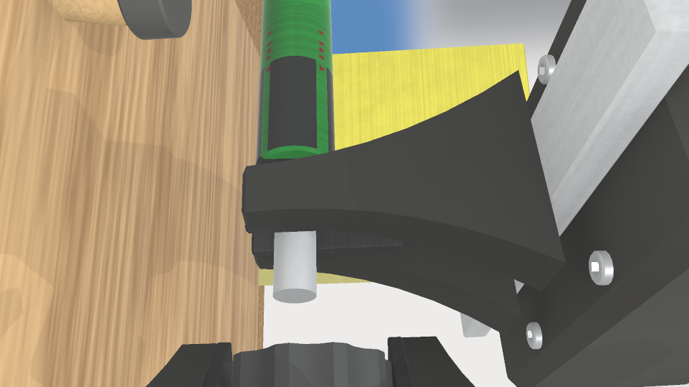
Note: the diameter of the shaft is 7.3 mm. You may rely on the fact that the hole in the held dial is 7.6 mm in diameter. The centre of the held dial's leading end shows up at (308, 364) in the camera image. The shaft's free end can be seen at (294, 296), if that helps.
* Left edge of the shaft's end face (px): (272, 296)
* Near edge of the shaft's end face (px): (294, 288)
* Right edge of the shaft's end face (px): (316, 295)
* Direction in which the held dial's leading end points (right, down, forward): [-0.04, -0.87, 0.49]
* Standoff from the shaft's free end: 11.2 mm
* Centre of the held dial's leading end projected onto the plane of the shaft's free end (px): (308, 298)

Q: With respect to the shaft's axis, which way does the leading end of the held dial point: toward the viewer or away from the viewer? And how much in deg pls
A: 0°

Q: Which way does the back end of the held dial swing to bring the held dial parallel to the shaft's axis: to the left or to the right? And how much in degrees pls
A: 0°

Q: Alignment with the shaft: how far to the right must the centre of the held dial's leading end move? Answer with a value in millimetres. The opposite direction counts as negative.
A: -2.3

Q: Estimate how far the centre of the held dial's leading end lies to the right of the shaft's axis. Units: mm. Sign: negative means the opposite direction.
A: 2.3
